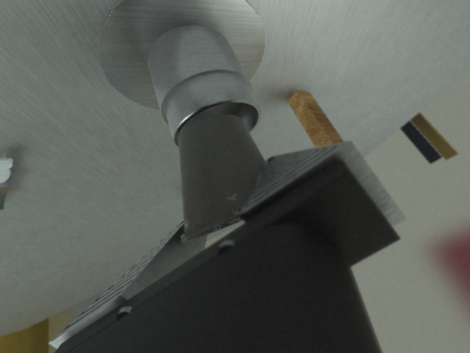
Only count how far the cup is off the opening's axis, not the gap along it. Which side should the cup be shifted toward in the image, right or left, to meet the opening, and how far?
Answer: Right, 4.6 mm
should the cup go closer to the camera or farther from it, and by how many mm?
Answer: farther from the camera, 8.5 mm
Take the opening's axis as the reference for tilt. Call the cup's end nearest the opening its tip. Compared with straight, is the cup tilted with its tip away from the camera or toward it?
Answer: It's tilted with its tip toward the camera.
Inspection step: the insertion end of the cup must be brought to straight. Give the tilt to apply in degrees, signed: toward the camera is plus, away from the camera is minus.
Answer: -4°
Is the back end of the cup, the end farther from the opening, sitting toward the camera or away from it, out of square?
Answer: Away from it
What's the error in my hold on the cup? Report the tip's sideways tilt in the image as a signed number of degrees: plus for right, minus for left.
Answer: 4°
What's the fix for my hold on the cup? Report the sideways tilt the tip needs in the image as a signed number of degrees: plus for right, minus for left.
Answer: -4°
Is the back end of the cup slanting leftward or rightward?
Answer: It slants leftward.
